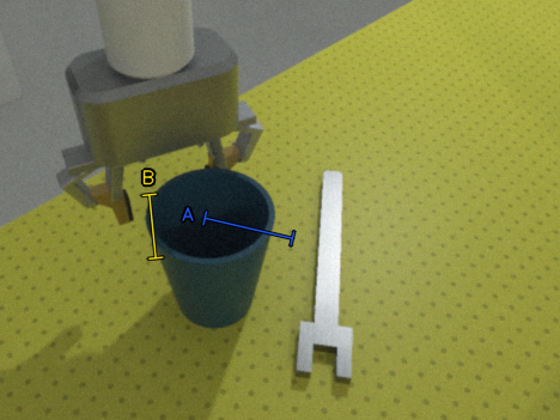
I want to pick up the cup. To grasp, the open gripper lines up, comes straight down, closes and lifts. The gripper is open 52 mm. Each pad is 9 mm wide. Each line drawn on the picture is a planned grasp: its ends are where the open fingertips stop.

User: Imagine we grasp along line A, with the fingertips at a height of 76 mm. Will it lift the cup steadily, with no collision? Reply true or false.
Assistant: true
